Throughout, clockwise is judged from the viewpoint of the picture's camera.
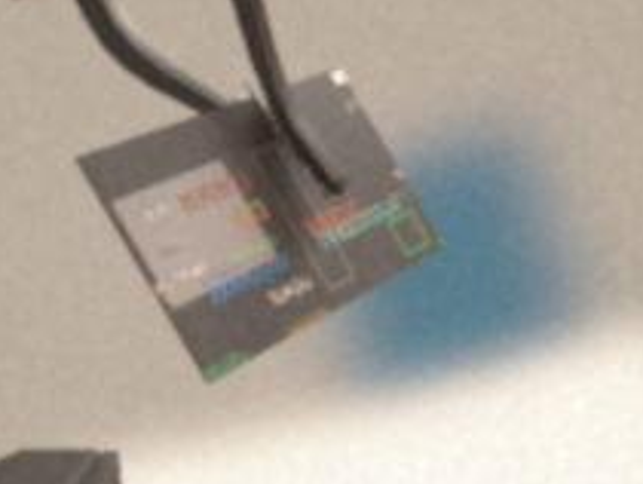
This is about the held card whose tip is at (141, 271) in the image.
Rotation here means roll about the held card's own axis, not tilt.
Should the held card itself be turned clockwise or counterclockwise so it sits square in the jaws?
Counterclockwise
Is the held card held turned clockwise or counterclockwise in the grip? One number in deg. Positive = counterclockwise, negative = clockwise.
-9
